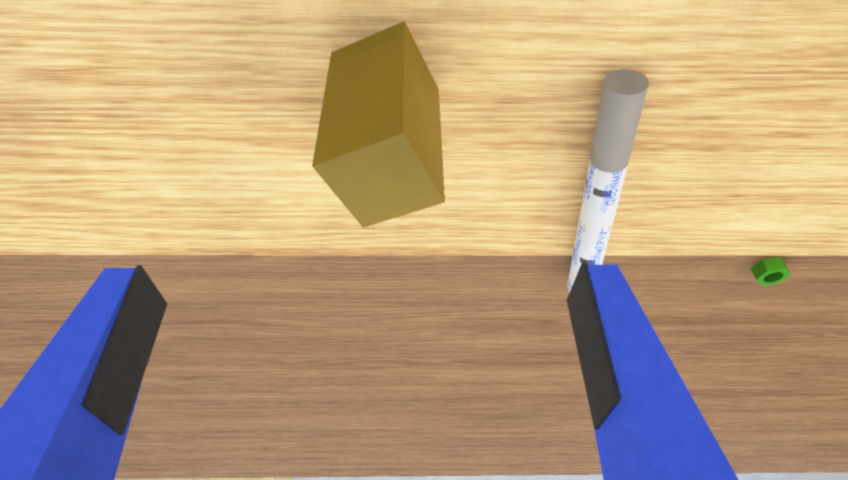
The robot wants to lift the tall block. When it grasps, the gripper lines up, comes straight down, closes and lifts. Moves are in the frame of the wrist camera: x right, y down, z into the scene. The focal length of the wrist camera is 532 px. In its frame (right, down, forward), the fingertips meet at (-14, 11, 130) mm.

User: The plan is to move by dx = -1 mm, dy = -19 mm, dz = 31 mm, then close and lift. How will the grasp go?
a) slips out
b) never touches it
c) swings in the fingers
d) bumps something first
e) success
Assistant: b

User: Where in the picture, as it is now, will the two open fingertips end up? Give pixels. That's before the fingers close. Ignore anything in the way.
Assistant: (205, 213) and (542, 211)
